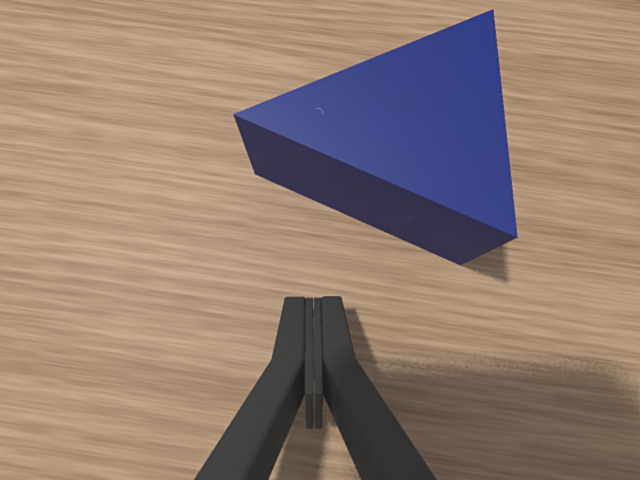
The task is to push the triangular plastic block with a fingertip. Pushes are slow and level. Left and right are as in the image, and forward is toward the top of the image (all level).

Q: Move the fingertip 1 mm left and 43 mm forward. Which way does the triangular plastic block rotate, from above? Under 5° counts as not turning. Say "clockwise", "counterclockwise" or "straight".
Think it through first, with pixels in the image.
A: The push goes from [313, 316] to [308, 157].
In the image, it goes mostly up.
The center of mass is at [399, 149]. Projected to the push's height, it's at [392, 164].
The push's line passes left of the center of mass.
Pushing up, left of the center of mass, turns it clockwise.
Answer: clockwise

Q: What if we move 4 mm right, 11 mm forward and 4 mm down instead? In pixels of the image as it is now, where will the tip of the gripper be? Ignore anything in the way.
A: [328, 276]

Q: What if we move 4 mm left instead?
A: [298, 316]
